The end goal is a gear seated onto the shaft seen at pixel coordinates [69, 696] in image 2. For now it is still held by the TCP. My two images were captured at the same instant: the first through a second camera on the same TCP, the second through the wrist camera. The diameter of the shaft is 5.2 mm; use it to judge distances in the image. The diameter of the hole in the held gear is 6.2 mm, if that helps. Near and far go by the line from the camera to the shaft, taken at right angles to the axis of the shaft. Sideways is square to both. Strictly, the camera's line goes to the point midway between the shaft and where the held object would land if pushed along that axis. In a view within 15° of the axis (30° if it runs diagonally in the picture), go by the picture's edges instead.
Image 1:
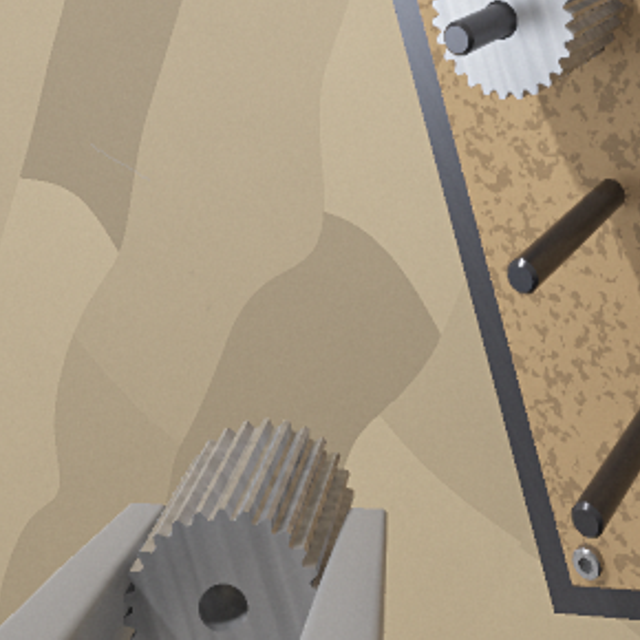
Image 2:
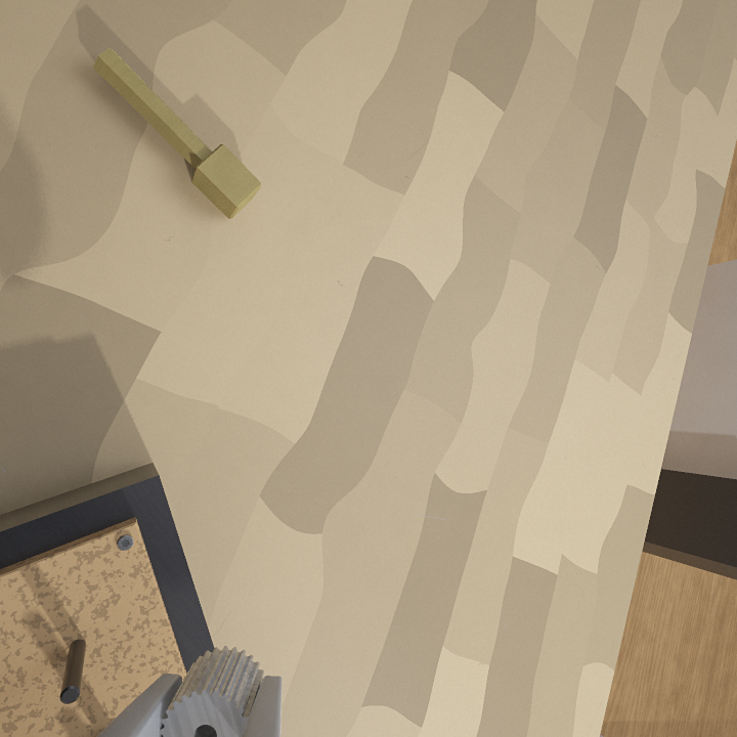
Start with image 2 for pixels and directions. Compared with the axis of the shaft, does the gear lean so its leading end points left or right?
Right
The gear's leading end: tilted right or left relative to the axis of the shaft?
Right
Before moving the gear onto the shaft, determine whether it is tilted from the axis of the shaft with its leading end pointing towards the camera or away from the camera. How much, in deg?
1.2 degrees towards
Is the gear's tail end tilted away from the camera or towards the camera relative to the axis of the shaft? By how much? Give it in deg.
1.2 degrees away
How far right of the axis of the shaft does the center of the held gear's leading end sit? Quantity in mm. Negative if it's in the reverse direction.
42
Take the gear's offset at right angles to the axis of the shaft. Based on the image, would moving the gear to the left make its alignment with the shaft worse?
No
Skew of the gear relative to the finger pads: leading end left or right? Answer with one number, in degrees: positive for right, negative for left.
0.0
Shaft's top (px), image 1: (585, 523)
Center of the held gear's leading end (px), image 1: (268, 504)
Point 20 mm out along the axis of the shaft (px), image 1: (515, 631)
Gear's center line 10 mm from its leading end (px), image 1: (246, 553)
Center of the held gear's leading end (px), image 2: (226, 685)
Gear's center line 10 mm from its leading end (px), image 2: (216, 709)
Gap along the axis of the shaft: 17 mm
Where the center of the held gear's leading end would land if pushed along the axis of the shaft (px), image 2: (216, 659)
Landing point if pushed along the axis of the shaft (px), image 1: (342, 435)
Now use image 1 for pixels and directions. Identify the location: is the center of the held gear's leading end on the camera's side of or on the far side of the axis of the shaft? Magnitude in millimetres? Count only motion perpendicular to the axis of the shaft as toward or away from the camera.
25 mm to the far side
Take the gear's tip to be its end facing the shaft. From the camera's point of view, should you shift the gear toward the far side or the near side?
The near side
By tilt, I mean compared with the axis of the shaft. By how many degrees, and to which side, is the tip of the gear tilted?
18.6° to the left
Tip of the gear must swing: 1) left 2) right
2
